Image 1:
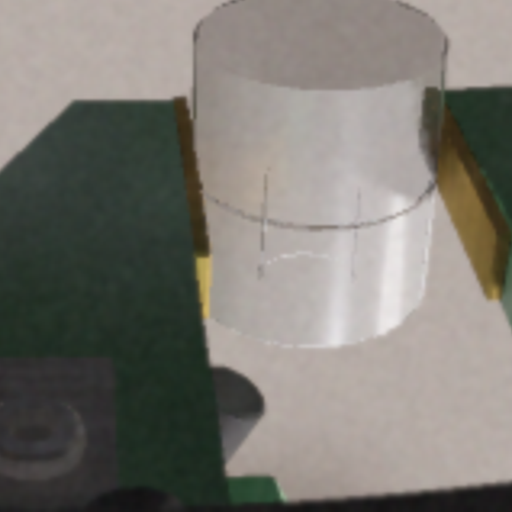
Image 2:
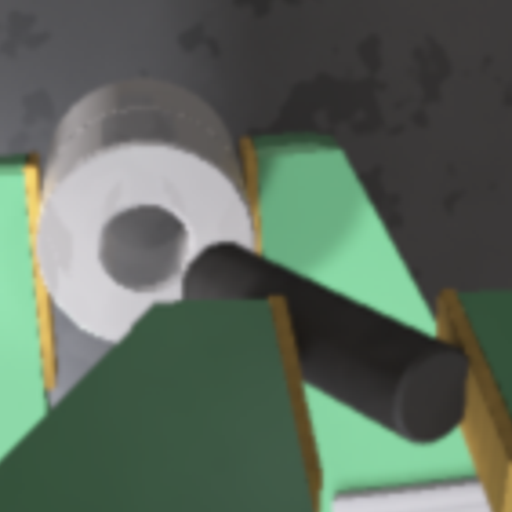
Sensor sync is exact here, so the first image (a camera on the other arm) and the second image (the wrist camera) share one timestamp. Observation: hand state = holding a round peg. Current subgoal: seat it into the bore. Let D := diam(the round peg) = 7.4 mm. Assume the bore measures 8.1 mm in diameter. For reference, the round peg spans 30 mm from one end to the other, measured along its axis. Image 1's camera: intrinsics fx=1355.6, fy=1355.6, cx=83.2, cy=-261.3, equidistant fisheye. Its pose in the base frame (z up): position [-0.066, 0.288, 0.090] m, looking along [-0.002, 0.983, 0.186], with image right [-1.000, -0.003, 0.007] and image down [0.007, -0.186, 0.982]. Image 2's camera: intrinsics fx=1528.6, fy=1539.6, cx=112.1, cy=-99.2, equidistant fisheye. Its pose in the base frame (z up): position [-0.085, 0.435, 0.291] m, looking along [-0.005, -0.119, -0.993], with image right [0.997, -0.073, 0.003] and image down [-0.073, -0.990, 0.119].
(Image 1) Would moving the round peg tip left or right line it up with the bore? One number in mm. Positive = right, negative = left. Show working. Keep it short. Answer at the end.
Tip at [232, 389], bore at [305, 282]
Gap along the axis ≈ 12.3 mm
Pushed straight in, it lands at [238, 279]
Its miss has a component of 67.0 px left
Scale that way ≈ 11.52 px/mm
Offset = 67.0 / 11.52 = 5.8 mm
=> 5.8
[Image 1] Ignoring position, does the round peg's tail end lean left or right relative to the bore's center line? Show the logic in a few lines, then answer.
Tip at [232, 389]
10 mm back along its center line: [180, 461]
If it were straight, that would be at [228, 469]
The difference has a component of 47.8 px left
At about 10.62 px/mm, that's 47.8 / 10.62 = 4.5 mm
Its tail end leans asin(4.5 / 10) = 27° that way, so its tip points right
=> left
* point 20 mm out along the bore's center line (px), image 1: [291, 454]
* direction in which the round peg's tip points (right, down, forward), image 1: [0.45, -0.88, -0.18]
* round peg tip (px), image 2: [216, 281]
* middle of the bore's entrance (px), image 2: [146, 247]
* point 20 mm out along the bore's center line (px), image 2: [152, 332]
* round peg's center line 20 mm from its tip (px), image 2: [353, 353]
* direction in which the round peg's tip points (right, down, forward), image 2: [-0.45, -0.06, 0.89]
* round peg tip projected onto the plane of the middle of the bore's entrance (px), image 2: [207, 233]
